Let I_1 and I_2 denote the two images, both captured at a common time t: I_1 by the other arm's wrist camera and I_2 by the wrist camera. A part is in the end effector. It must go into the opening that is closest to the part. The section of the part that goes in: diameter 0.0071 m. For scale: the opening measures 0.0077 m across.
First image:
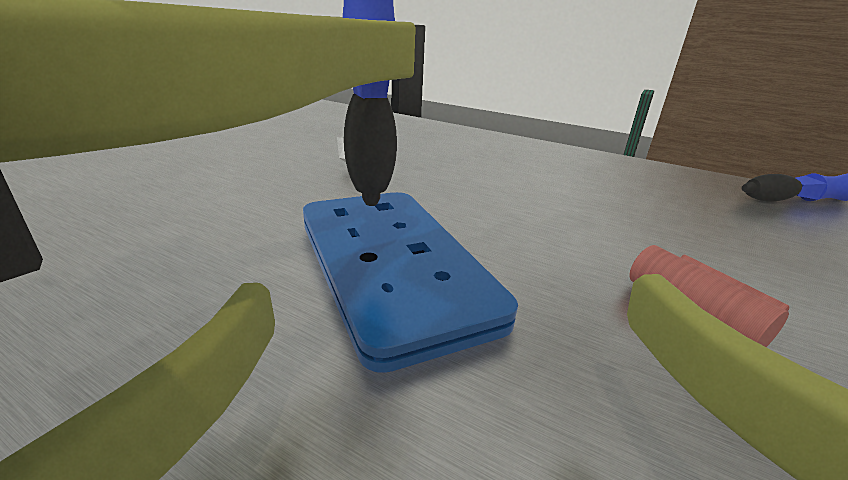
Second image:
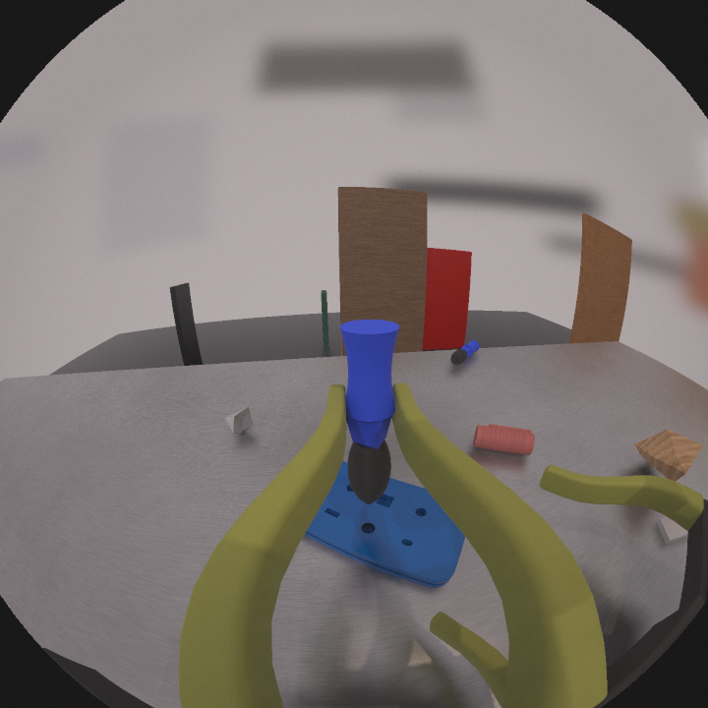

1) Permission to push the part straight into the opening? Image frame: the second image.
Not yet. Shift the part 0.2 cm to the near side. Then guide it straight in.
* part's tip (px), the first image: [371, 203]
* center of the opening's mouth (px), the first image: [368, 257]
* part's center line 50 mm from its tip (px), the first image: [369, 67]
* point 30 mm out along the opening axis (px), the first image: [367, 190]
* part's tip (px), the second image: [368, 500]
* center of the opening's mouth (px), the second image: [368, 528]
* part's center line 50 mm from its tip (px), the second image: [369, 421]
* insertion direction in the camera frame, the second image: [0.01, 0.93, 0.37]
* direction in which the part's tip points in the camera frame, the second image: [0.02, 0.93, 0.36]
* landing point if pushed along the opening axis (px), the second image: [367, 525]
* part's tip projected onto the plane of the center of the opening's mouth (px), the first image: [372, 255]
